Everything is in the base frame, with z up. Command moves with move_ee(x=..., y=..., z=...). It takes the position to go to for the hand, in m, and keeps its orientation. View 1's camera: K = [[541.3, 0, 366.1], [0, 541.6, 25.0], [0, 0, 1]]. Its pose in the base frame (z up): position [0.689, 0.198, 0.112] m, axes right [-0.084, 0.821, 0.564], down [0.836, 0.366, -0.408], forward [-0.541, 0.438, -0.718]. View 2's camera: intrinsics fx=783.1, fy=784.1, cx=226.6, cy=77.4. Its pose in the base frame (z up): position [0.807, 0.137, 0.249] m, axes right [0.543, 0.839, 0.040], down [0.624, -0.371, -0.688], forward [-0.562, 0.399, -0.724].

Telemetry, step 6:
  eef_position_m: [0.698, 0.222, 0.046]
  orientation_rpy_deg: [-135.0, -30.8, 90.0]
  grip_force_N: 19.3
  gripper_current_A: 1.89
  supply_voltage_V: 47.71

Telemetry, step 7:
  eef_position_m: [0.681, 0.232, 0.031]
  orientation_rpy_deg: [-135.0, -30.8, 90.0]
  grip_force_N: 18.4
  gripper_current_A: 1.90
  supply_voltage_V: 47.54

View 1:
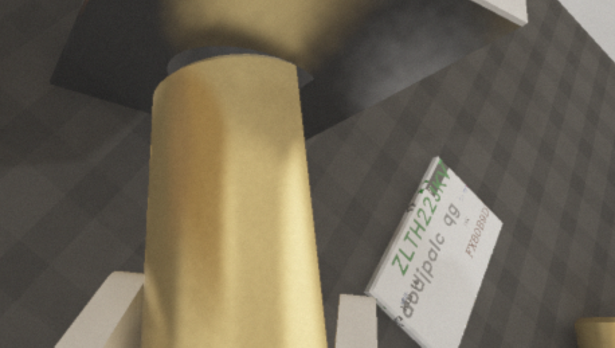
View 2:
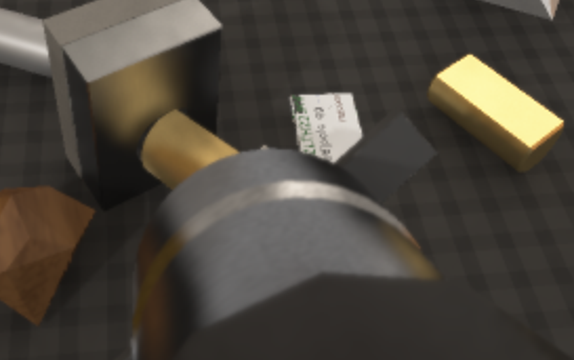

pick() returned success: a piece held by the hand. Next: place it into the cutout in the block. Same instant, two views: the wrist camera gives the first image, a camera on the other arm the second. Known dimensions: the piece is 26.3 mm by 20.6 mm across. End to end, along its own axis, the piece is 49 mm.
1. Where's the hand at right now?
[0.681, 0.232, 0.031]

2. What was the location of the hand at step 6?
[0.698, 0.222, 0.046]

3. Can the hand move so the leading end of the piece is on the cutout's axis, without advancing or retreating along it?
move_ee(x=0.681, y=0.234, z=0.029)

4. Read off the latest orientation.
[-135.0, -30.8, 90.0]
